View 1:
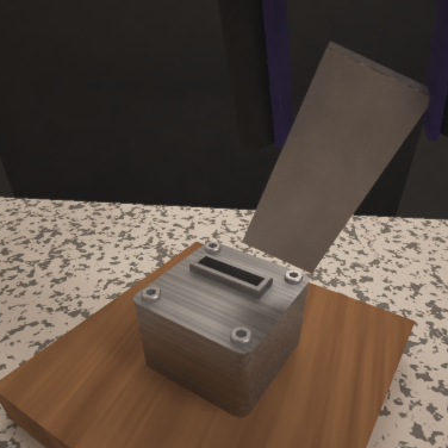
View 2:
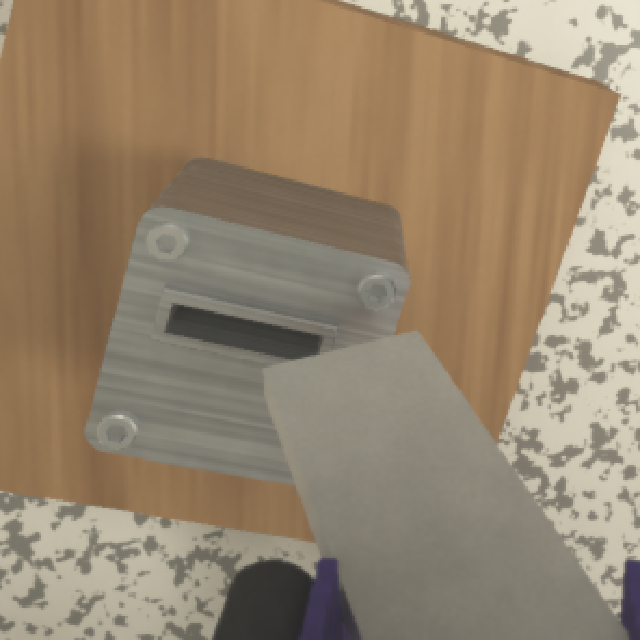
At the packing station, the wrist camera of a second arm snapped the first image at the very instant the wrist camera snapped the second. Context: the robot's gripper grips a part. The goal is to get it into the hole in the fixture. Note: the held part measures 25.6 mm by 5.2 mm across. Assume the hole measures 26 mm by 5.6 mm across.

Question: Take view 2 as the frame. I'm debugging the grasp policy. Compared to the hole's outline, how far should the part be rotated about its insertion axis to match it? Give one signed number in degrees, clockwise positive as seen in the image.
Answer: 17°

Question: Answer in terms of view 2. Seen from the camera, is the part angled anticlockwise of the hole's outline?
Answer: Yes

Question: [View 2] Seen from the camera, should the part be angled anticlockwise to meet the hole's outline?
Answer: No

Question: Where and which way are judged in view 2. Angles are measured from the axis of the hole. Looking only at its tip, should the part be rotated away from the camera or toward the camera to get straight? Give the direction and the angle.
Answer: Away from the camera, 4°

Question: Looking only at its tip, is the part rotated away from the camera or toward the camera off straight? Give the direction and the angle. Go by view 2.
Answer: Toward the camera, 4°

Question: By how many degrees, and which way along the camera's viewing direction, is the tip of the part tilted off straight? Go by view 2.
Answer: 4° toward the camera

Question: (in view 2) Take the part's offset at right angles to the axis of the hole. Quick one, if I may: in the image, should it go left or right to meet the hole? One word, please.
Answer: left

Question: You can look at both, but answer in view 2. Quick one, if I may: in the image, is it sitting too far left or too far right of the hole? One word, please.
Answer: right

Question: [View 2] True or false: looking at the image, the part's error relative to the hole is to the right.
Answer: True

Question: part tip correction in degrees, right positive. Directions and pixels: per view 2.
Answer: 20

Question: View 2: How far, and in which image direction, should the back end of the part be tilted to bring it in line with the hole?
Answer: 20° to the left
